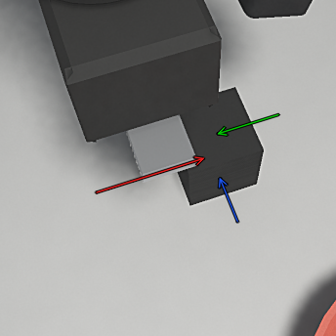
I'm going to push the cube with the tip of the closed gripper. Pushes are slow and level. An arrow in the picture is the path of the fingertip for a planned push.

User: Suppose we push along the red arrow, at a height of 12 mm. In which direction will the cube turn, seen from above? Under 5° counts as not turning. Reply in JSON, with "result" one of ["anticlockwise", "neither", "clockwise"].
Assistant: {"result": "neither"}

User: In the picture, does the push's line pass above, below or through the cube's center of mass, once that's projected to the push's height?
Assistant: Through it
